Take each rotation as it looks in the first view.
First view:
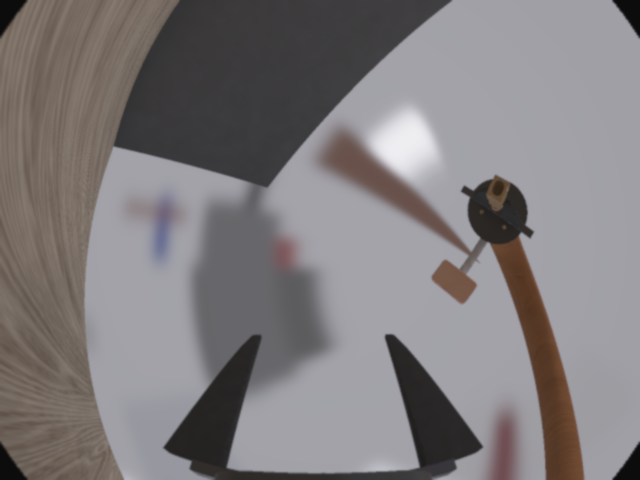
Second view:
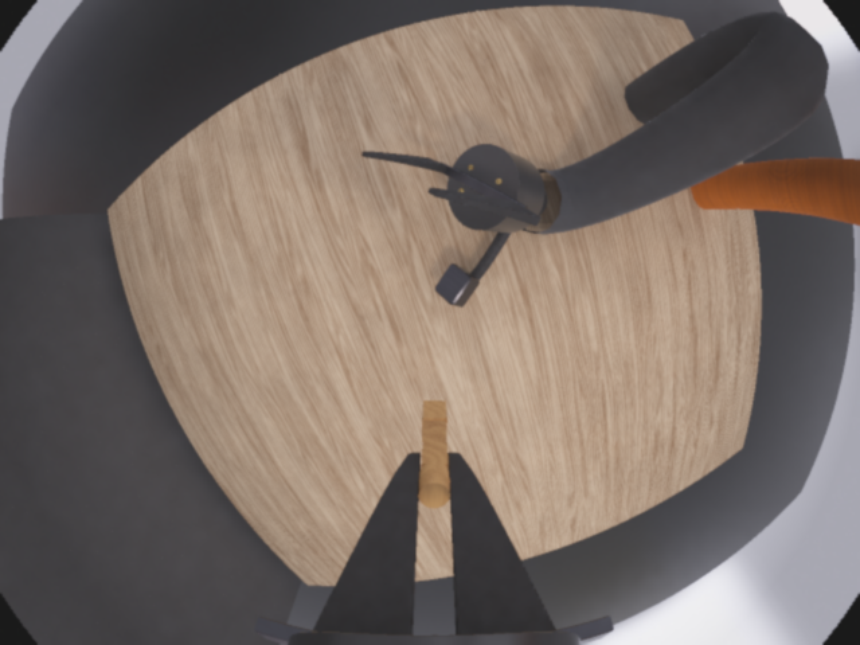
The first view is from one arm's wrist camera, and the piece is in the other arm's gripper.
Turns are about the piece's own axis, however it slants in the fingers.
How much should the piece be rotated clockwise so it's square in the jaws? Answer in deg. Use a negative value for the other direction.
2
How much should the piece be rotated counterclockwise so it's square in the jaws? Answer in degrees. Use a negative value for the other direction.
-2
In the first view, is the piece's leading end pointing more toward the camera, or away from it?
Toward
